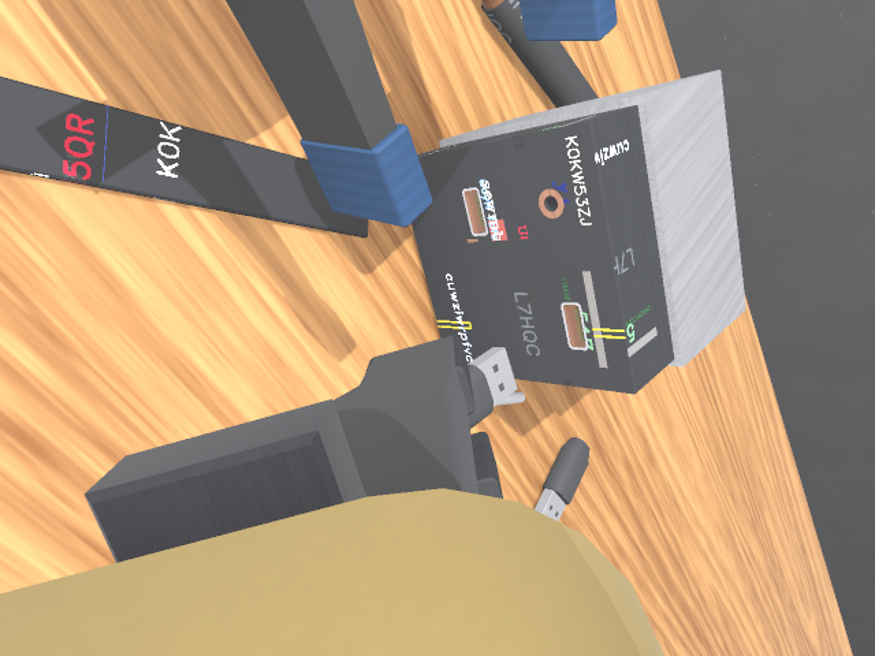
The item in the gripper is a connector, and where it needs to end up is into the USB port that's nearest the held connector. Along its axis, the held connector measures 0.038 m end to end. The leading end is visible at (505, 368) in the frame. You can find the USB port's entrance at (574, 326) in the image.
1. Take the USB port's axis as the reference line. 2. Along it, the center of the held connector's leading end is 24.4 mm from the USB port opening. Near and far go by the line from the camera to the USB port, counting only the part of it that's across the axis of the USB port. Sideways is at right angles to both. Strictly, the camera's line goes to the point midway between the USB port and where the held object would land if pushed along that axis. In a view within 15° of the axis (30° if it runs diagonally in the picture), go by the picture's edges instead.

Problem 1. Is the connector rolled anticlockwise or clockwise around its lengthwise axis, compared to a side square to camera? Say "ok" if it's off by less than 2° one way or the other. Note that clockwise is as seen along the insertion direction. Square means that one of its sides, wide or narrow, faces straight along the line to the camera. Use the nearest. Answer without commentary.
clockwise
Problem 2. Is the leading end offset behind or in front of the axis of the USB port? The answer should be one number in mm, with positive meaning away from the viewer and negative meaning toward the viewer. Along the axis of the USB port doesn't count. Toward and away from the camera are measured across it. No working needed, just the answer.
6.1
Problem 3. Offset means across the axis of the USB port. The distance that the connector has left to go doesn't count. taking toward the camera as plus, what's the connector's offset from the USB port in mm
-6.1 mm
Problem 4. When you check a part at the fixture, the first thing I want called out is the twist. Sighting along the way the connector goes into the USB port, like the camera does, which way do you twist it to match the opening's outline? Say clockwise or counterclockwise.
clockwise
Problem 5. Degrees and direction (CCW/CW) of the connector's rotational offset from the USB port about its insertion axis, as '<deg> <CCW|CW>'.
4.2 CCW
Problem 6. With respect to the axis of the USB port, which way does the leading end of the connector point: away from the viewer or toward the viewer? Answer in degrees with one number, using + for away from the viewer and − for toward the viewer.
0.5
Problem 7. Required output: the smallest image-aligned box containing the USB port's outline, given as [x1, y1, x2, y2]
[562, 304, 586, 348]
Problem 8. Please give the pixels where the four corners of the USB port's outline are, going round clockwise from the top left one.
(562, 304), (578, 305), (586, 348), (570, 346)
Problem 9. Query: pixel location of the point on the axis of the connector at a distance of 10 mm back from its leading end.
(481, 385)
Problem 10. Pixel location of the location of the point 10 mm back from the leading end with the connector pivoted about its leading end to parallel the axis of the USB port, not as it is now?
(480, 384)
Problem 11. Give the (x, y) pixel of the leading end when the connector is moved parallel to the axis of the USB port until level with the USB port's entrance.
(558, 332)
